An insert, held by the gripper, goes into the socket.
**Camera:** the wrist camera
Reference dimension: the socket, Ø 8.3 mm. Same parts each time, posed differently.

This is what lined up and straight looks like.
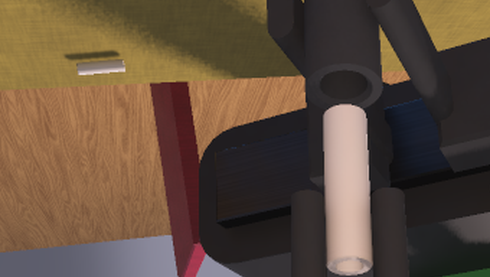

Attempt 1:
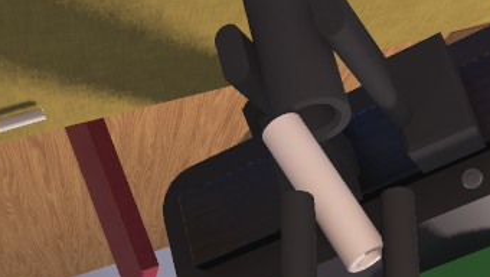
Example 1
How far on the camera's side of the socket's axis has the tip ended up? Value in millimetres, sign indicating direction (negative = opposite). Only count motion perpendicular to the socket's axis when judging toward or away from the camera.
+2.4
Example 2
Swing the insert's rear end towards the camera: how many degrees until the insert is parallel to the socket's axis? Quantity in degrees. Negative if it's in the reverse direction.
+3
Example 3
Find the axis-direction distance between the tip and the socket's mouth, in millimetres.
1.2 mm

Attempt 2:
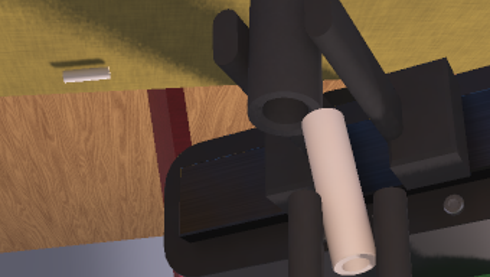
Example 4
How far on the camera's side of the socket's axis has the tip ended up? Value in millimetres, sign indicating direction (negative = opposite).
+4.9
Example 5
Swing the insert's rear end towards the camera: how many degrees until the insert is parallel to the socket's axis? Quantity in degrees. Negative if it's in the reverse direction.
-3
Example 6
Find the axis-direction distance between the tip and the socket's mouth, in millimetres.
4.9 mm

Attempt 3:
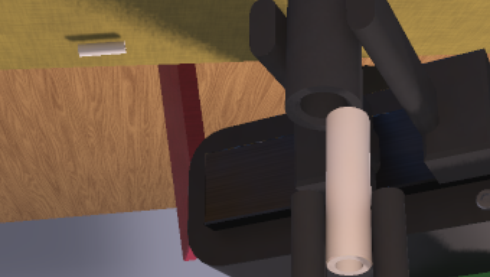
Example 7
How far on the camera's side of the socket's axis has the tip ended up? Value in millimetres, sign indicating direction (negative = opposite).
+1.0
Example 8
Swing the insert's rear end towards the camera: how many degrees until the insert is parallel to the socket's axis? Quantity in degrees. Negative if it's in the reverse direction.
-4
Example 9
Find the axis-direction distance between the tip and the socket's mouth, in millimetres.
2.9 mm

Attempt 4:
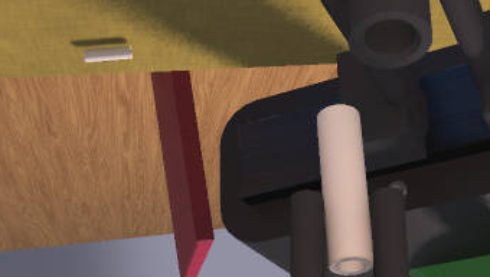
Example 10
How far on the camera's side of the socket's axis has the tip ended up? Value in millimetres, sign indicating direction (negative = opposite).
-10.7
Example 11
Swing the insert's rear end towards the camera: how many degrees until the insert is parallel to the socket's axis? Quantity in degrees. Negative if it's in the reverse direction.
0
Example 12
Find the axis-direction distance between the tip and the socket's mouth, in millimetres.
6.4 mm

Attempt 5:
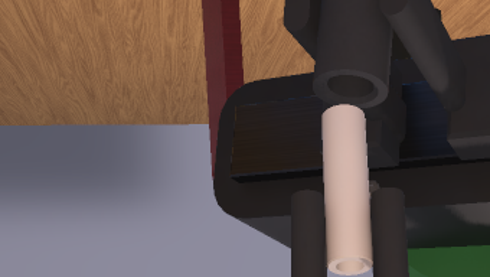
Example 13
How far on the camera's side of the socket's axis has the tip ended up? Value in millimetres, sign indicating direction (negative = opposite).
+4.0
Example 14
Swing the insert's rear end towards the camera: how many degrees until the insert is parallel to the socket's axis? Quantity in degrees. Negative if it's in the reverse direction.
-8
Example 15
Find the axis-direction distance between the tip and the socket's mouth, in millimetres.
7.5 mm

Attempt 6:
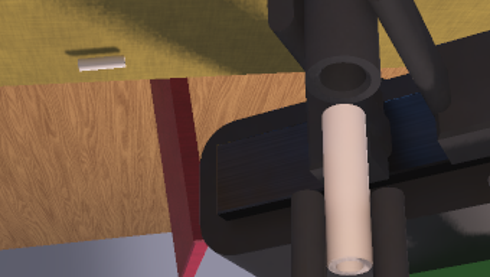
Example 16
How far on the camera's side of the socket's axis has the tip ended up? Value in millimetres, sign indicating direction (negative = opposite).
+1.7
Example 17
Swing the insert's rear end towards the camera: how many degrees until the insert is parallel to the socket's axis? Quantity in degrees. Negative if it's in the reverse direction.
0
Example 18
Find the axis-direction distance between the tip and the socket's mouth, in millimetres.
8.7 mm

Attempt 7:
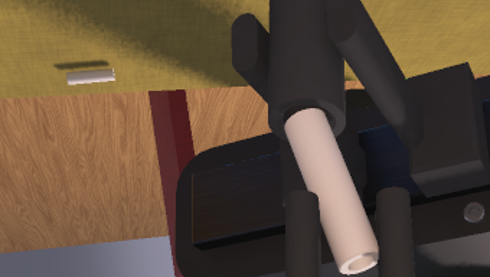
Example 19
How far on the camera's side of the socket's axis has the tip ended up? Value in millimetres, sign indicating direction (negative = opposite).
+2.1
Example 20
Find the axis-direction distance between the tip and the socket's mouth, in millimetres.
1.5 mm
